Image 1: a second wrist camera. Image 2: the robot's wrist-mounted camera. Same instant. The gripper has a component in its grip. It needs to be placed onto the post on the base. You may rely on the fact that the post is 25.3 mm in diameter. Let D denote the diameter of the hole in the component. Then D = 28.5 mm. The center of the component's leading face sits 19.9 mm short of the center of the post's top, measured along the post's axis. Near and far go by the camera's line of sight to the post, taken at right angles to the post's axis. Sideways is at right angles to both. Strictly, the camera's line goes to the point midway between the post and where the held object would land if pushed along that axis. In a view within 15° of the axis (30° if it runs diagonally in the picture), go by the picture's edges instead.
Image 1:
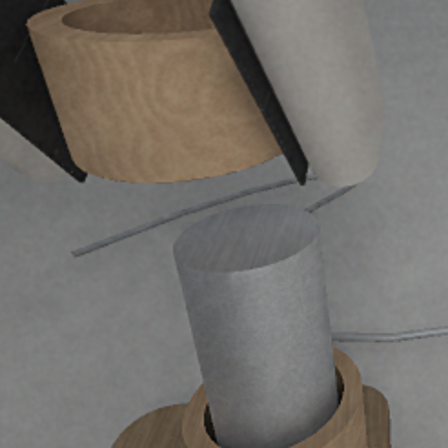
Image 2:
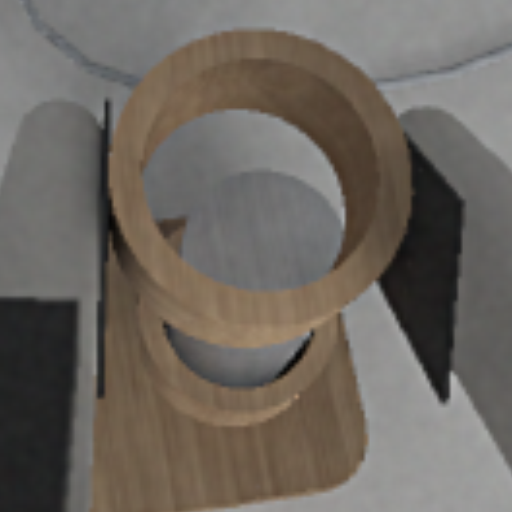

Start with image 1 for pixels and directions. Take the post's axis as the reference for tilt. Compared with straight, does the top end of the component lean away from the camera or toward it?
toward

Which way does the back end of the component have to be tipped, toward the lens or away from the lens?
Away from the lens

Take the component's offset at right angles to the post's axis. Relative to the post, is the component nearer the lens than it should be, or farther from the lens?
Farther

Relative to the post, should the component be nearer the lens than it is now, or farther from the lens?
Nearer

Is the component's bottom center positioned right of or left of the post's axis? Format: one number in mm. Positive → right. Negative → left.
-5.2
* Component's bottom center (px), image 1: (198, 134)
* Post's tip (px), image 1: (249, 234)
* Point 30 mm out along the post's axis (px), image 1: (222, 78)
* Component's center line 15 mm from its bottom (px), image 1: (180, 49)
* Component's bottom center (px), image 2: (240, 210)
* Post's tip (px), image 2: (265, 250)
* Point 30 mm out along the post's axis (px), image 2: (294, 189)
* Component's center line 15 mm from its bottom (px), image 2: (254, 183)
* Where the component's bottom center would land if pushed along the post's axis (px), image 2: (227, 248)
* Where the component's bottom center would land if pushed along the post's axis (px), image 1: (218, 233)

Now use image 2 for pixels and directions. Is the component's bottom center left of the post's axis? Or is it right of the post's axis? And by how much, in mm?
5.5 mm left

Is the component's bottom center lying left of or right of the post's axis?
Left
